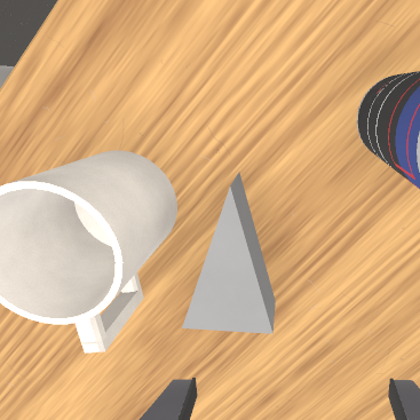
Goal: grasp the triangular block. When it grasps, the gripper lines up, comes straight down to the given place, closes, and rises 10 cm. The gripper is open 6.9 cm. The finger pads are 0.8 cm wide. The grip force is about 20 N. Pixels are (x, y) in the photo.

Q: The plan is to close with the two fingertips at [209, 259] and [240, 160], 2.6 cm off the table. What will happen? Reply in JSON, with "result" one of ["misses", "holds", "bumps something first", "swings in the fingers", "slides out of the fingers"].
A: {"result": "bumps something first"}
